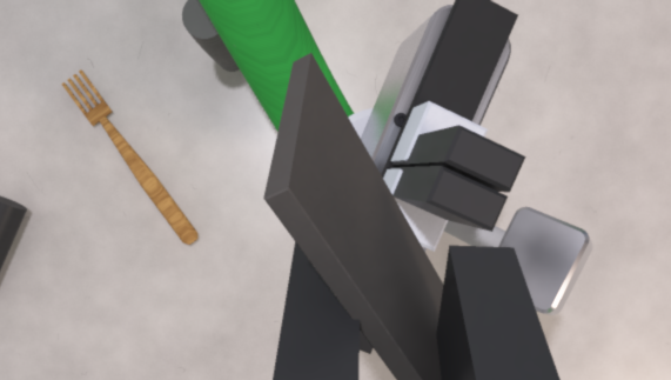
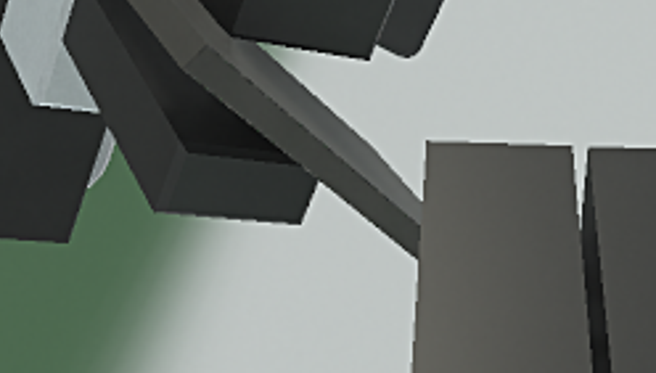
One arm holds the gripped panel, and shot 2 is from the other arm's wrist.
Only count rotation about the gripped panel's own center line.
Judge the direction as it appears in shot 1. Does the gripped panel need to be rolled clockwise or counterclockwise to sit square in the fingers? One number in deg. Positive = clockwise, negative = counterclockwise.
29.3

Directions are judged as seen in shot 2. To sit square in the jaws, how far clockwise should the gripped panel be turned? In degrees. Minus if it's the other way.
-29.3

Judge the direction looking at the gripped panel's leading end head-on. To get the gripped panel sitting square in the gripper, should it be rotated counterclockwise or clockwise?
counterclockwise

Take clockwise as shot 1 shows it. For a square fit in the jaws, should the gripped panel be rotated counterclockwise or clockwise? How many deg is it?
clockwise, 29.3°
